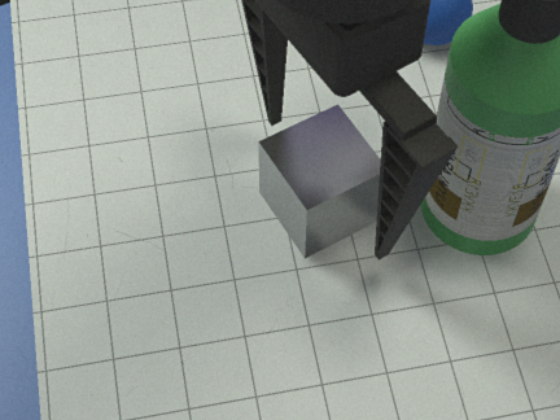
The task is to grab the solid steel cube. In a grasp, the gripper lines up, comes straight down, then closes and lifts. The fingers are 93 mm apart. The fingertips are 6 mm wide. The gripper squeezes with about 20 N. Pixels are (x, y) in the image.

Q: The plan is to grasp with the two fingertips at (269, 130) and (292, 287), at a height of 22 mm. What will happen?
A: It slips out as the fingers close.
